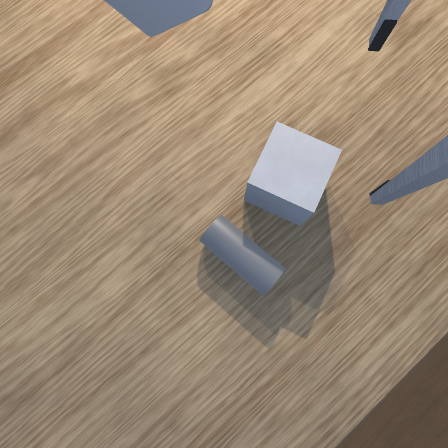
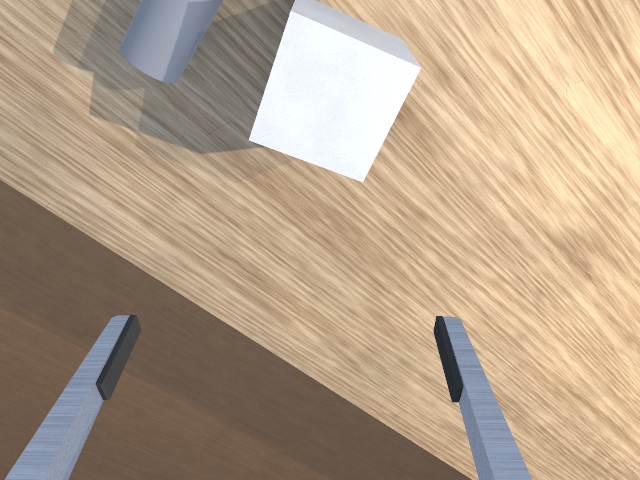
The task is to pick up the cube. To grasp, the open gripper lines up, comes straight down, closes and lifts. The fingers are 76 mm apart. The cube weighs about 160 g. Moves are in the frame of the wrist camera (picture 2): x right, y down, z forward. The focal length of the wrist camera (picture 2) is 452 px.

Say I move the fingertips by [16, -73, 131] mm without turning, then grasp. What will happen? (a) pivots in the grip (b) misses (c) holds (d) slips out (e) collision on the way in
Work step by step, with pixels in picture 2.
Open fingertips: [263, 145] and [402, 145]
Their height above the table: 13 mm
Way in: clear.
The fingers overlap it by 43 mm from their tips.
They meet a corner or a slope.
That's too steep for friction to hold.
Answer: d
